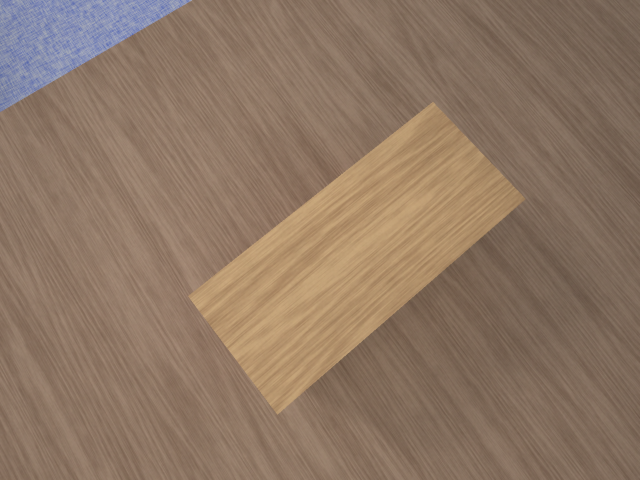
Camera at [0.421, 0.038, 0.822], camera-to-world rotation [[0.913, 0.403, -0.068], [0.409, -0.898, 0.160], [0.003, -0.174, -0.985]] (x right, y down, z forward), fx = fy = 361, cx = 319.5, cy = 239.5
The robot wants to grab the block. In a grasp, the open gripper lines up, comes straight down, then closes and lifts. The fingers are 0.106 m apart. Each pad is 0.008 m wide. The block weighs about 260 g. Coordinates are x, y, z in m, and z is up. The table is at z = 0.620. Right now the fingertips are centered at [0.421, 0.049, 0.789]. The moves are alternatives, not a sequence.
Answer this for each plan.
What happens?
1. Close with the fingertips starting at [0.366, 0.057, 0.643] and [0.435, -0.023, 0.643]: It's held firmly, and lifts cleanly.
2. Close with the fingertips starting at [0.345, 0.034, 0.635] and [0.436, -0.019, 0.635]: It slips out as the fingers close.
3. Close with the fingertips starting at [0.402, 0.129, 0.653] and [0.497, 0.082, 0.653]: It's held firmly, and lifts cleanly.
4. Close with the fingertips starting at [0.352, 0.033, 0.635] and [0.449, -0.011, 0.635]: It's held firmly, and lifts cleanly.
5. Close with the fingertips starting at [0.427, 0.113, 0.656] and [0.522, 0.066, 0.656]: A finger hits the block on the way in.
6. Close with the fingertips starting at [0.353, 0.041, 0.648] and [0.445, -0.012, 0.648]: It's held firmly, and lifts cleanly.
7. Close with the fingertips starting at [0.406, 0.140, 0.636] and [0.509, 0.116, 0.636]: It slips out as the fingers close.
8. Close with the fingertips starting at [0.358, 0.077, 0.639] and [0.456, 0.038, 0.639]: It's held firmly, and lifts cleanly.
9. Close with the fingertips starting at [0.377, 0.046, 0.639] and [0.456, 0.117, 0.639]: A finger hits the block on the way in.
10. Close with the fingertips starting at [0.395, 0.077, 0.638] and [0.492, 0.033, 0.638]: It's held firmly, and lifts cleanly.
